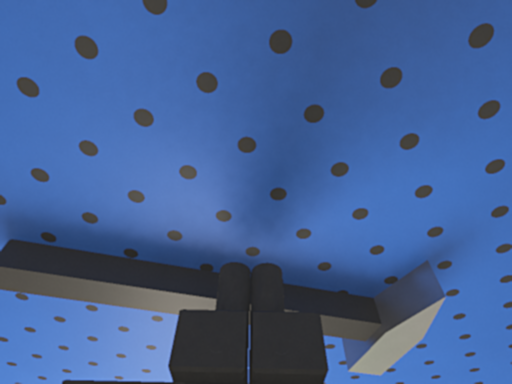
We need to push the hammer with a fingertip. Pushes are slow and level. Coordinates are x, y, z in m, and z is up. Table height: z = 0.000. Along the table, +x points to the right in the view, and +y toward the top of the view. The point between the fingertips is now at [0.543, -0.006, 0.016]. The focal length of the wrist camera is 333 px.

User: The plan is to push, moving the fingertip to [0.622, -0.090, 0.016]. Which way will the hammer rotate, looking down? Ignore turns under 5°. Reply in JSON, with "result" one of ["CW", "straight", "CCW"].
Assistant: {"result": "CCW"}

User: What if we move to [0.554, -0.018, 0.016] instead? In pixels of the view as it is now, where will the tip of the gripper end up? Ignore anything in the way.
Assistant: [275, 296]

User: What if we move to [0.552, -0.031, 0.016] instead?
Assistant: [270, 312]
